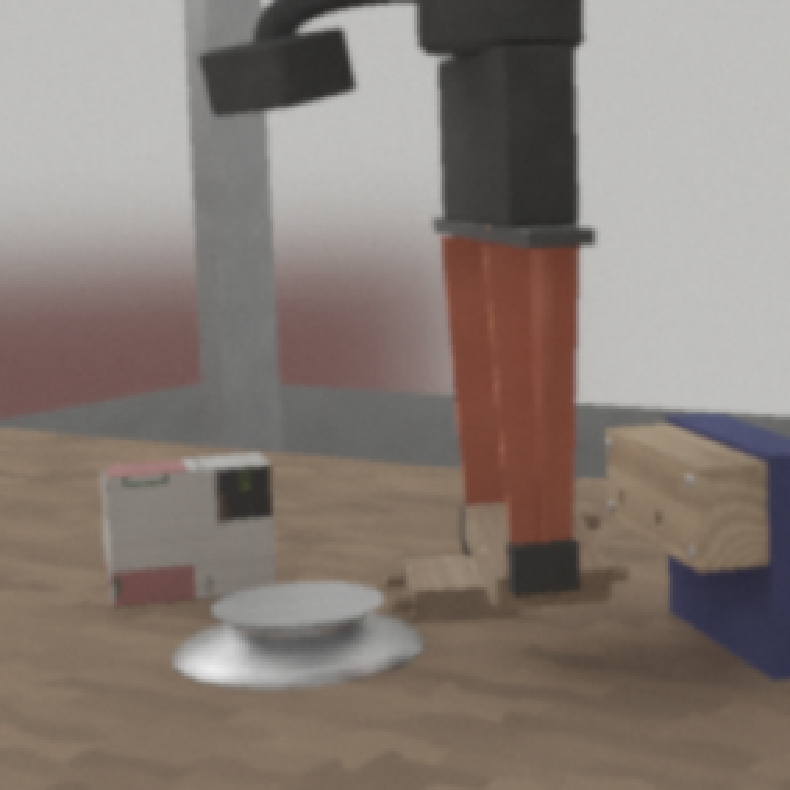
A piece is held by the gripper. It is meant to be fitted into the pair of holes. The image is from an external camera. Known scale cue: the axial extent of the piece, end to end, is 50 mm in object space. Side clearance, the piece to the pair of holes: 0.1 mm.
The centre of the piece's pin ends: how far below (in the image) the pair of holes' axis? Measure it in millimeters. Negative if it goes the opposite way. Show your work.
Leading end at (611, 546), pair of holes at (639, 508)
Gap along the axis ≈ 11.7 mm
Pushed straight in, it lands at (641, 543)
Its miss has a component of 34.8 px down in the image
Scale that way ≈ 2.71 px/mm
Offset = 34.8 / 2.71 = 12.8 mm
=> 12.8
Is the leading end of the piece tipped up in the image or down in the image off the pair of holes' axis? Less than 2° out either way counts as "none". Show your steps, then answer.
Leading end at (611, 546)
30 mm back along its center line: (532, 552)
If it were straight, that would be at (533, 553)
The difference has a component of 1.3 px up in the image
At about 2.76 px/mm, that's 1.3 / 2.76 = 0.5 mm
Its rear end leans asin(0.5 / 30) = 1° that way, so its leading end points down in the image
=> none
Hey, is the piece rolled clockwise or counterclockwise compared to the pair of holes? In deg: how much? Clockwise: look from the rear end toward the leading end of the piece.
clockwise, 16°
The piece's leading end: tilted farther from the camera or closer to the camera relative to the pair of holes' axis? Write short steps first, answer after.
If it were straight, the piece would be seen about 72° from end-on
It's seen about 75° from end-on
Its rear end leans 75 - 72 = 3° farther from the camera, so its leading end points closer to the camera
=> closer
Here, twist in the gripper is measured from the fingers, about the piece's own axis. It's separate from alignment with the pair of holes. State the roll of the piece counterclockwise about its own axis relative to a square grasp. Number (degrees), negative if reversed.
-16
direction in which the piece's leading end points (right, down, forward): [0.97, -0.05, 0.24]
